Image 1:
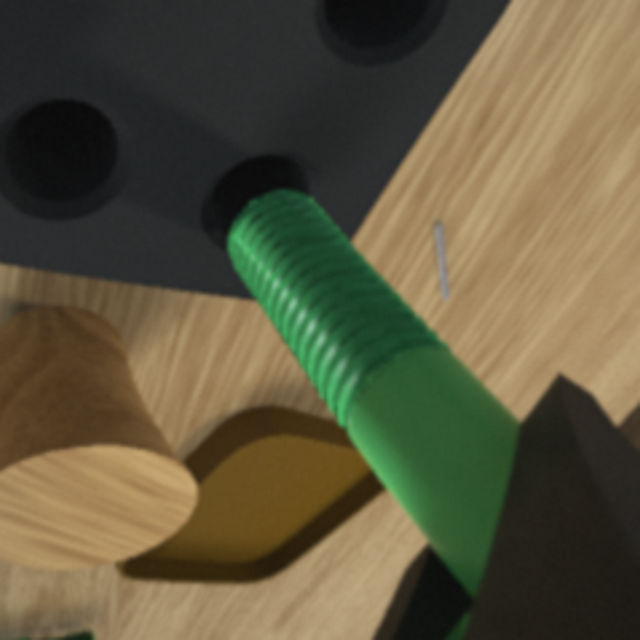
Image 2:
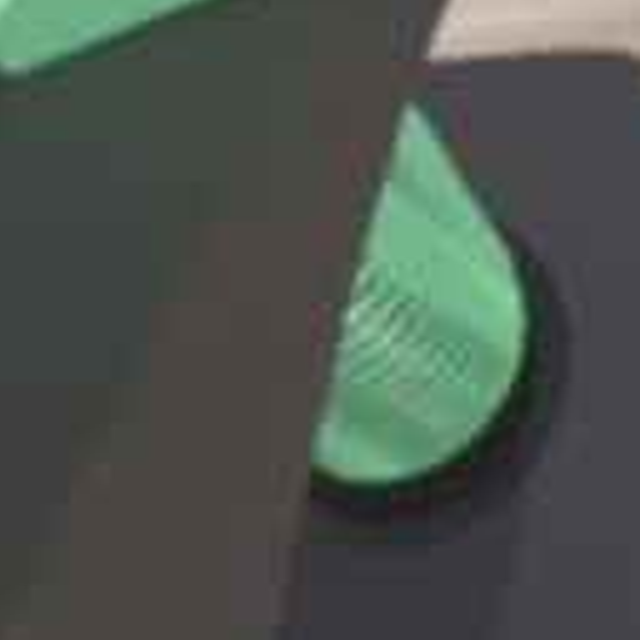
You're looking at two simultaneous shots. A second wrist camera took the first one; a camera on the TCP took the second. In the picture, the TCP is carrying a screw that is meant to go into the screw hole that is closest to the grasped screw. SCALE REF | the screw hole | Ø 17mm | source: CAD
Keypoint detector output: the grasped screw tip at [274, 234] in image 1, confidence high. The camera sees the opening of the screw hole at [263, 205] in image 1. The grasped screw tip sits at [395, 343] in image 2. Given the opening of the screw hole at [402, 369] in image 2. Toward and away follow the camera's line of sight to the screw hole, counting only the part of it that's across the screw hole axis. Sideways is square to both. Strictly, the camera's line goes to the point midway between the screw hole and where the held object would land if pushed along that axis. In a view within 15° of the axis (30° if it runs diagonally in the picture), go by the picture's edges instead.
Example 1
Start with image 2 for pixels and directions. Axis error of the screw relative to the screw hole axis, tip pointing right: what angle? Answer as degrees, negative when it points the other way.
10
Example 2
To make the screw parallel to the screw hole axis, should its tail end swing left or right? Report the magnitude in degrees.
right, 10°
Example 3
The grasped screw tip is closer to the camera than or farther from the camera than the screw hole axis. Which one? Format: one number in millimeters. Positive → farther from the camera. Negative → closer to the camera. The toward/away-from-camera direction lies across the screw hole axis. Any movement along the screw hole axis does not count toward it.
-0.4
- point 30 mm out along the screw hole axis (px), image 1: [329, 344]
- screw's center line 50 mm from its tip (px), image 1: [465, 469]
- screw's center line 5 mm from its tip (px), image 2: [374, 320]
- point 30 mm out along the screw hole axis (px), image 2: [371, 212]
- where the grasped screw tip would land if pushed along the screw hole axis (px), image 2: [401, 375]
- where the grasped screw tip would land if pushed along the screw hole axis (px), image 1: [261, 205]
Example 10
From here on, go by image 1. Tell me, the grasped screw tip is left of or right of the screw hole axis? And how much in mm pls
left, 0.2 mm
